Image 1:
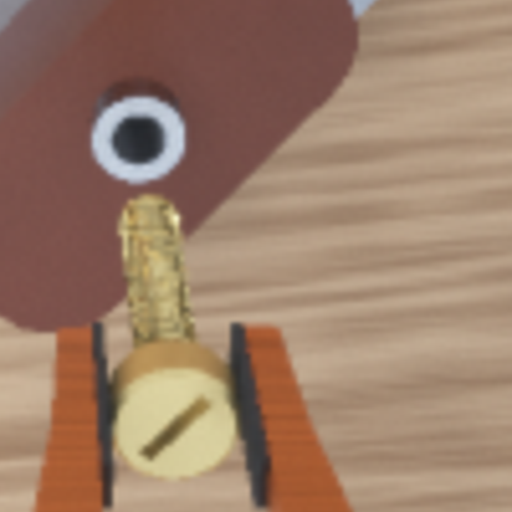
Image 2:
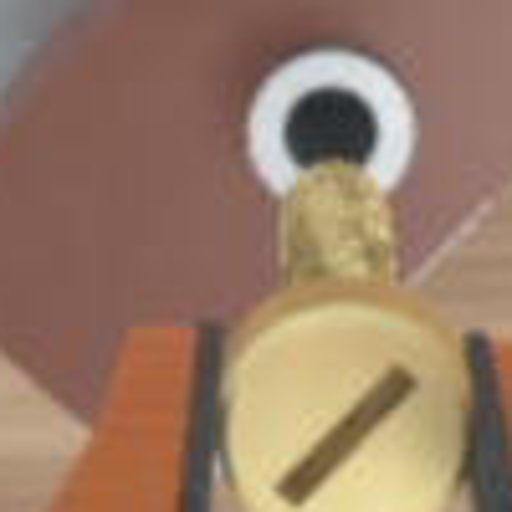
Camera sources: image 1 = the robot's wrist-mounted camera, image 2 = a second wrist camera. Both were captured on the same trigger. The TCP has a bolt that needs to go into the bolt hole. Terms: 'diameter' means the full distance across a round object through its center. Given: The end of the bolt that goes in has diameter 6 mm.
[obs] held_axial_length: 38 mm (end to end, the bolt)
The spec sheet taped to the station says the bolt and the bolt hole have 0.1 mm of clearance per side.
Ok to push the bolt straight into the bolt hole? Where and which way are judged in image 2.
Yes. It's lined up and straight, so slide it straight in.
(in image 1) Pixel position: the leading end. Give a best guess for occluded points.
(149, 219)
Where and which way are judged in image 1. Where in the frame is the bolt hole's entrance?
(139, 139)
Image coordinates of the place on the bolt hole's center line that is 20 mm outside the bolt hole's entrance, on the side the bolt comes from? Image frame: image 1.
(149, 224)
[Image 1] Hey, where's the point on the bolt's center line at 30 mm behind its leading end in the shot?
(169, 378)
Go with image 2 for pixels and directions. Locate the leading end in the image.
(334, 210)
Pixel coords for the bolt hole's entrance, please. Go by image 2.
(331, 133)
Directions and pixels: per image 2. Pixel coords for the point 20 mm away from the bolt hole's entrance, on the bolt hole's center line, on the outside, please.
(335, 216)
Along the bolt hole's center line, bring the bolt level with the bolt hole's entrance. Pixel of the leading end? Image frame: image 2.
(331, 132)
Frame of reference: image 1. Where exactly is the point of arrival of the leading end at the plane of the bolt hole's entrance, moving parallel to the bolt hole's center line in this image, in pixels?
(139, 140)
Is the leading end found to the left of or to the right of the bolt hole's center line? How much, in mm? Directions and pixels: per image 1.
0.0 mm
